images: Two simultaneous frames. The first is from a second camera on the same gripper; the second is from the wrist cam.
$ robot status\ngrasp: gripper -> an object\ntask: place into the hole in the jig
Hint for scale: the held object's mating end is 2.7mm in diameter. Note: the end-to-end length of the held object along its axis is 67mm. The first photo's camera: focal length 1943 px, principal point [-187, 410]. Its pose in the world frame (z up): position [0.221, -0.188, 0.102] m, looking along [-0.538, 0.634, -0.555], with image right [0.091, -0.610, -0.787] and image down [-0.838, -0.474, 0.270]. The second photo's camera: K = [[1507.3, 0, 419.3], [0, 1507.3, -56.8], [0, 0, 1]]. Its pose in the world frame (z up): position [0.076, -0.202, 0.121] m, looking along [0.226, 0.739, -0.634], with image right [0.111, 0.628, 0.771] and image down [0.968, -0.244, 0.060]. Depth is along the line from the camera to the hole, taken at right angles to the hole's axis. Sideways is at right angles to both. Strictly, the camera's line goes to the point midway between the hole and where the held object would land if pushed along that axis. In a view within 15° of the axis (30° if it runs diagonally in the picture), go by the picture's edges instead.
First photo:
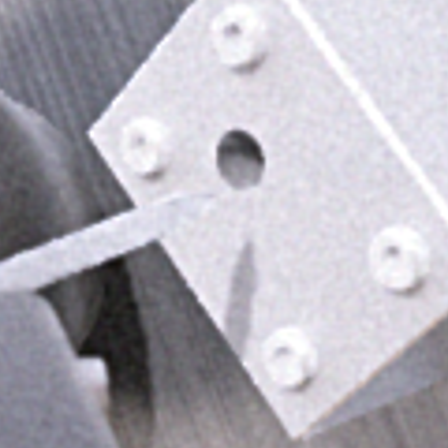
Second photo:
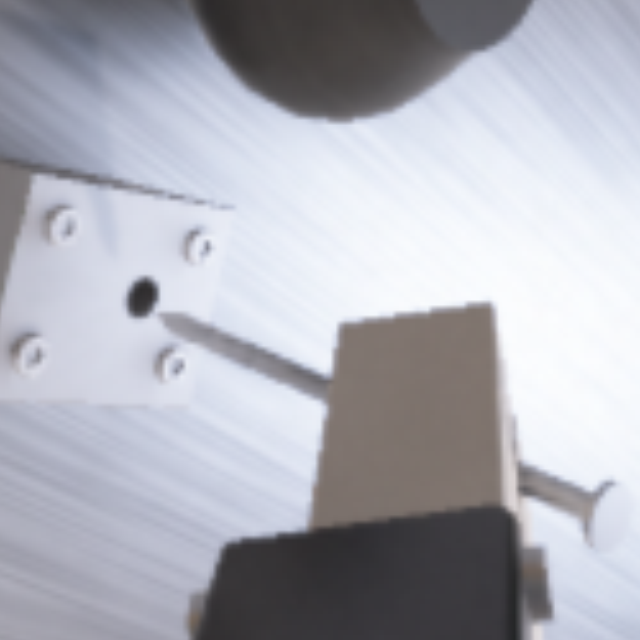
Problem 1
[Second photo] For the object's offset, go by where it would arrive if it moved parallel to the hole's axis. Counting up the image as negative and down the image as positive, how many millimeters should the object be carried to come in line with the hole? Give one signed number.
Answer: -1 mm

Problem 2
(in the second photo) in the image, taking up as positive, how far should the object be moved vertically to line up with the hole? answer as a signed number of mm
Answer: +1 mm

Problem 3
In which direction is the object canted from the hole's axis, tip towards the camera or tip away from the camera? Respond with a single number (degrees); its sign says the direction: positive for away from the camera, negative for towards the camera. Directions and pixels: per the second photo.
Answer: 4

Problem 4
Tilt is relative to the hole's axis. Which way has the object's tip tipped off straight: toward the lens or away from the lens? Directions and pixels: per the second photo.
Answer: Away from the lens, by 4°.

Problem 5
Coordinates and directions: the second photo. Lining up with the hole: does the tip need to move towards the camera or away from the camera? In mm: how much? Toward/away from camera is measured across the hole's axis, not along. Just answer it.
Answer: Away, 3 mm

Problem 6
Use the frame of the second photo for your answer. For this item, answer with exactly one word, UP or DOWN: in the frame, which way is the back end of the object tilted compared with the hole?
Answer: DOWN

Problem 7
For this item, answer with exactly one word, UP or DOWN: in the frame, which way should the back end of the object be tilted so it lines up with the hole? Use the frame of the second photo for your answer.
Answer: UP

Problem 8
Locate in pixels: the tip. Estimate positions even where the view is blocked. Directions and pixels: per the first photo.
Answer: [213, 196]

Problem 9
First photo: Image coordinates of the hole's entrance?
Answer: [239, 160]

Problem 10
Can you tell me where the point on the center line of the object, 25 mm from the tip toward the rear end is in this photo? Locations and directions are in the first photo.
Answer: [6, 280]

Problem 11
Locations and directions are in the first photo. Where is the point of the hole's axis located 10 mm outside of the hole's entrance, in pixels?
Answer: [156, 185]

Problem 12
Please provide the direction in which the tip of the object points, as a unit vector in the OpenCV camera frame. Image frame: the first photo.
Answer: [0.72, -0.31, 0.62]

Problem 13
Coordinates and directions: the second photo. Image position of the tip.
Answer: [157, 314]

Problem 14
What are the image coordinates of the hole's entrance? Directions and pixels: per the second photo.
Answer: [142, 297]

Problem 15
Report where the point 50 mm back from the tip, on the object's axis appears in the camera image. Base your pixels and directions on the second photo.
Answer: [466, 452]

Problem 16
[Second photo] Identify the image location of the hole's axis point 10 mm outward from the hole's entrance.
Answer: [197, 315]

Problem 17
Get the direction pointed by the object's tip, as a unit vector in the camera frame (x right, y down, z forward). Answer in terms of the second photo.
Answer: [-0.71, -0.09, 0.70]

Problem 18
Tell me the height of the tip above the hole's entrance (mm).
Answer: 6 mm

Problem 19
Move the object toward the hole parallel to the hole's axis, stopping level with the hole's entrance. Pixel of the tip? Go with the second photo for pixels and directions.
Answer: [123, 303]

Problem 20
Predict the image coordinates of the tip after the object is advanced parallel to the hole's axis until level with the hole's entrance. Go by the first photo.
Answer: [264, 180]
